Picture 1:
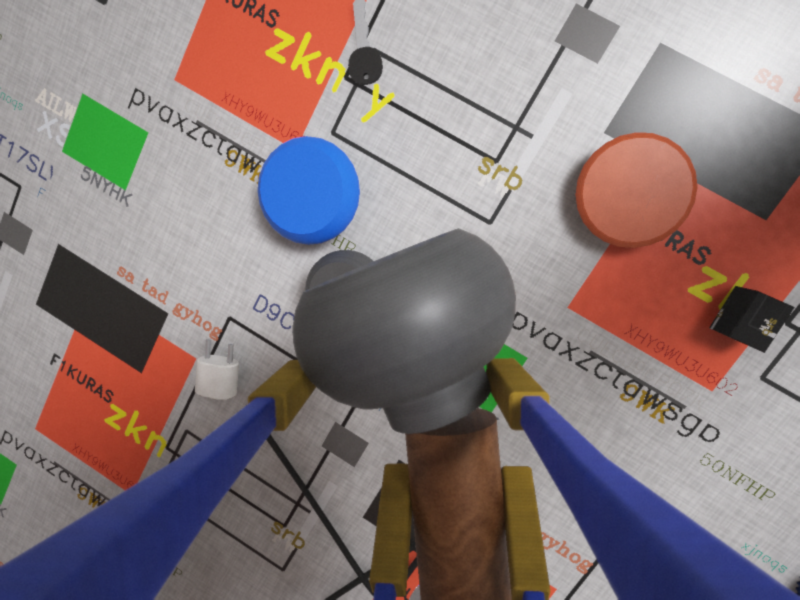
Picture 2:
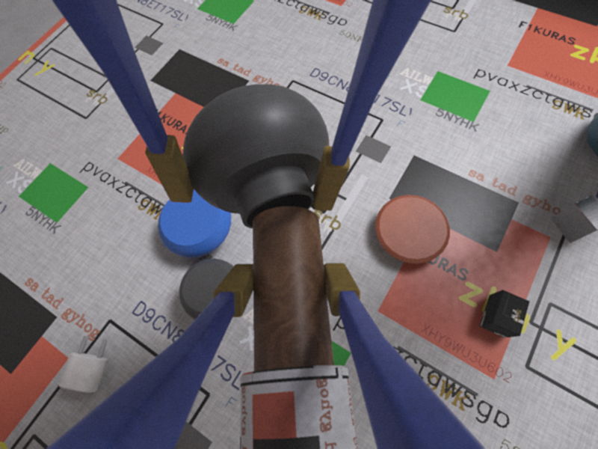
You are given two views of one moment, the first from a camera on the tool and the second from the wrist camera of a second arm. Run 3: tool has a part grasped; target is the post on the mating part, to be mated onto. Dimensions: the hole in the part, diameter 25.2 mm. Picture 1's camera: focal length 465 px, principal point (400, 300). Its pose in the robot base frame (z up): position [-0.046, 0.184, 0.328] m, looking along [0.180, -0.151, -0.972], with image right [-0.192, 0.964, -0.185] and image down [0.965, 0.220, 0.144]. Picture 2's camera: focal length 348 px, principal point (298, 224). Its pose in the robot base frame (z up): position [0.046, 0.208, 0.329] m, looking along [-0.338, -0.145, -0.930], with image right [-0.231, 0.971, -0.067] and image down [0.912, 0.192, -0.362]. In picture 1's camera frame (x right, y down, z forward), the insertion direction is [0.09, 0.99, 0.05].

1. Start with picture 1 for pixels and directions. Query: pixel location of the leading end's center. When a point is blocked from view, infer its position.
(440, 405)
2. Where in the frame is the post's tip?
(449, 419)
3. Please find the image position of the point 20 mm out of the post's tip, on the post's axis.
(443, 344)
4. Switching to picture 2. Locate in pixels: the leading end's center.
(279, 211)
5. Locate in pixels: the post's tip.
(285, 222)
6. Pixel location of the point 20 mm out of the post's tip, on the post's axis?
(283, 176)
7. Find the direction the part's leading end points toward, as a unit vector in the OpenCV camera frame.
[0.34, 0.89, -0.31]
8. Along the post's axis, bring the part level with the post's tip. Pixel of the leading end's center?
(280, 222)
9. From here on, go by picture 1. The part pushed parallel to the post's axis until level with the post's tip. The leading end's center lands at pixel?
(441, 420)
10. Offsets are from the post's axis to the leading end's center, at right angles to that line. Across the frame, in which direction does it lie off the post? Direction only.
left
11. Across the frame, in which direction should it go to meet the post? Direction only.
right
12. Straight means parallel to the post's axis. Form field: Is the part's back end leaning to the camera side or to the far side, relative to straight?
The back end leans 5.8° to the camera side.
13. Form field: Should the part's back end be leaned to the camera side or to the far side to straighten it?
The back end should be leaned 5.8° to the far side.
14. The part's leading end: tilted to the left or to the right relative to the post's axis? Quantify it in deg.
Right, 16.5°
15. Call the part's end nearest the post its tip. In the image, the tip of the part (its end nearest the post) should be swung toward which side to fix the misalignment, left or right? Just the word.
left
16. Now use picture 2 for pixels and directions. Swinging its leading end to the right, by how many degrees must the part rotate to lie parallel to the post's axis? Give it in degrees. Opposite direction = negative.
-16.3
